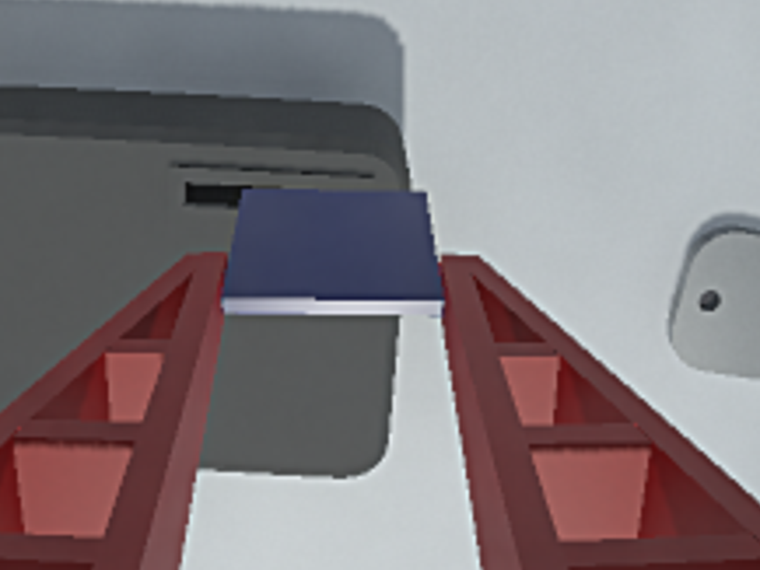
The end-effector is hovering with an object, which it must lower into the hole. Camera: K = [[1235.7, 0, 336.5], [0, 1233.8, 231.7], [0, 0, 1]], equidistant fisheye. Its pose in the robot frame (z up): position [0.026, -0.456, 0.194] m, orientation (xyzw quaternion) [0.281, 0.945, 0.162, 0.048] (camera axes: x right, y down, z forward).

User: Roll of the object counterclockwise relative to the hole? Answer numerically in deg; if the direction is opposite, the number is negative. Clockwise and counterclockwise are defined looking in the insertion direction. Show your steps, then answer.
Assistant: Across its leading end, its midline runs from (243, 195) to (425, 197)
Matched to the hole, that would run from (243, 191) to (425, 202)
So it's rolled about 3° counterclockwise
So: +3
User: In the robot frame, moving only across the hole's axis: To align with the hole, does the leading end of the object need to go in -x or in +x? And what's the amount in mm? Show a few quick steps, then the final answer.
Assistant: Move right ≈ -8.7 mm, along [-0.78, 0.62, 0.00]
Move away from the camera ≈ 6.0 mm, along [0.62, 0.78, 0.00]
x: -8.7 × -0.78 + 6.0 × 0.62 = 10.5 mm
So: +x, 10.5 mm
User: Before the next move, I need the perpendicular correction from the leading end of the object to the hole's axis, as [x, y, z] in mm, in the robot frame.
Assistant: [10.5, -0.7, 0.0]
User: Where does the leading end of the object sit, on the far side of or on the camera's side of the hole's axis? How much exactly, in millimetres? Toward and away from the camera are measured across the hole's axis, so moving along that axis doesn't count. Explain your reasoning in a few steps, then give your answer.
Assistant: Leading end at (334, 196), hole at (270, 198)
Gap along the axis ≈ 15.2 mm
Pushed straight in, it lands at (334, 164)
Its miss has a component of 39.9 px towards the camera
Scale that way ≈ 6.64 px/mm
Offset = 39.9 / 6.64 = 6.0 mm
So: camera's side, 6.0 mm
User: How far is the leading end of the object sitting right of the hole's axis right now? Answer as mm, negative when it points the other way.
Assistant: +8.7
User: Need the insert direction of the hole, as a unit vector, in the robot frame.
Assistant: [0.00, 0.00, -1.00]
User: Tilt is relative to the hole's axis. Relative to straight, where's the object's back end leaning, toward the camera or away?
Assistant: It's leaning away from the camera.
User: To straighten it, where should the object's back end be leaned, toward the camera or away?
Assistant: It should be leaned toward the camera.
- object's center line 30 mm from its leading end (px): (332, 298)
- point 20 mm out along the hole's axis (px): (262, 246)
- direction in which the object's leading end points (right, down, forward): [0.00, -0.40, 0.92]
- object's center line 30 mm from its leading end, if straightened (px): (333, 281)
